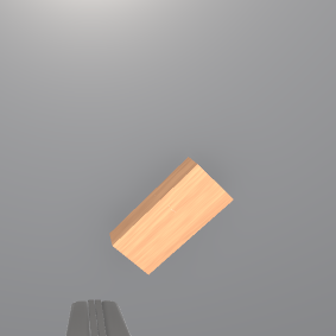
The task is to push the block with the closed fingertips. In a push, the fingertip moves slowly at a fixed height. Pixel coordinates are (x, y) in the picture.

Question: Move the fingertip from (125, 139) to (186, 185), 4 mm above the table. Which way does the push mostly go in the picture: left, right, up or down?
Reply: right

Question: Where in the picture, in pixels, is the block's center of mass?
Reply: (167, 217)

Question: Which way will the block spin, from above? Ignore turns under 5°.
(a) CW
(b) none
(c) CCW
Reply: a
